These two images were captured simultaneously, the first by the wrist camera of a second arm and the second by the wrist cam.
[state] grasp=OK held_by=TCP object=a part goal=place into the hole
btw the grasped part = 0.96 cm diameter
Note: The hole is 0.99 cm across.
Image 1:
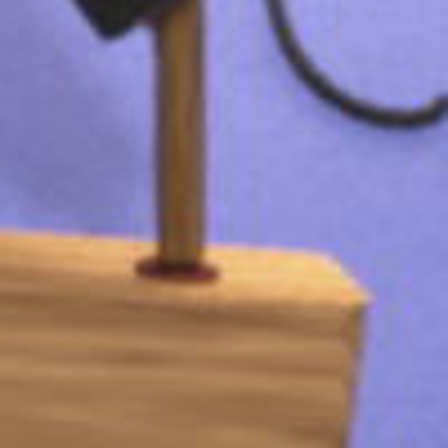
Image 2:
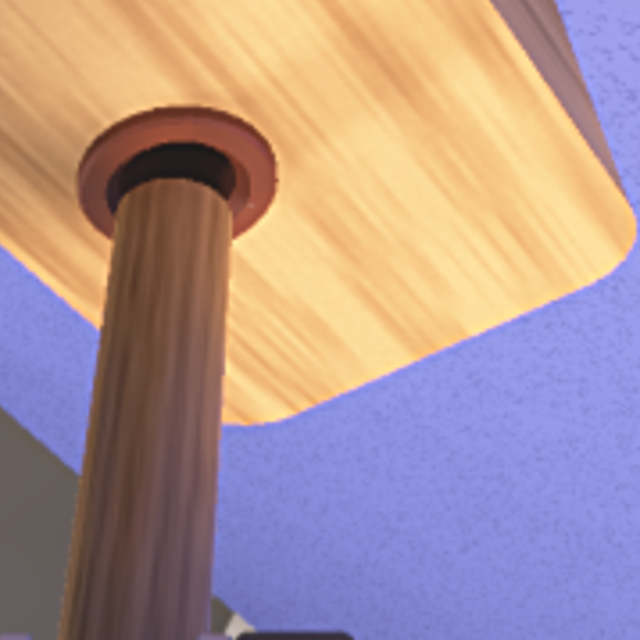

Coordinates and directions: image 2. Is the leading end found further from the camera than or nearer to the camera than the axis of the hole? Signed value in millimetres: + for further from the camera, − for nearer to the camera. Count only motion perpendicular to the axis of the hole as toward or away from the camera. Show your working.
Image 2: leading end at (175,215), hole at (178,192)
Image 1: leading end at (181,256), hole at (177,265)
Let g be the gap along the axis, d the offset away from image 2's camera, and s the offset to the right in image 2
s ≈ -0.4 mm
In image 2 it looks 1.9 mm out along the axis: 0.74 g + 0.67 d = 1.9
In image 1 it looks 1.7 mm out along the axis: 0.98 g - 0.08 d + 0.19 s = 1.7
Solving: g = 1.9 mm, d = 0.8 mm
Answer: 0.8

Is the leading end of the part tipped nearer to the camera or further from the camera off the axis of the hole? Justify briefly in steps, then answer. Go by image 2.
If it were straight, the part would be seen about 48° from end-on
It's seen about 46° from end-on
Its back end leans 48 - 46 = 2° nearer to the camera, so its leading end points further from the camera
Answer: Further

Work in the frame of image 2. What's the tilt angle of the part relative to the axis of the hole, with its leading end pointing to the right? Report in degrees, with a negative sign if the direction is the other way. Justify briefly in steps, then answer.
Leading end at (175,215)
30 mm back along its center line: (143,537)
If it were straight, that would be at (198,548)
The difference has a component of 53.3 px to the left
At about 14.86 px/mm, that's 53.3 / 14.86 = 3.6 mm
Its back end leans asin(3.6 / 30) = 7° that way, so its leading end points to the right
Answer: 7
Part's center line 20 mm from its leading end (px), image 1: (180,153)
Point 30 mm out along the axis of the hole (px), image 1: (192,109)
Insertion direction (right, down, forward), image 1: [-0.08, 0.99, 0.11]
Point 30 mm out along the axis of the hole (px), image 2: (202,516)
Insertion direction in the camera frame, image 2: [-0.12, -0.63, 0.77]
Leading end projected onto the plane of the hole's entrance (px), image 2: (173,198)
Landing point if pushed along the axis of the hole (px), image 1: (180,265)

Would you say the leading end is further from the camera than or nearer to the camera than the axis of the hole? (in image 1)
Nearer

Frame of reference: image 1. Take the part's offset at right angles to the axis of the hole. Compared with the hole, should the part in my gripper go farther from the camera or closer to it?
It should go farther from the camera.

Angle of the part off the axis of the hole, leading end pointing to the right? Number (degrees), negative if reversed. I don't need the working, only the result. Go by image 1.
5
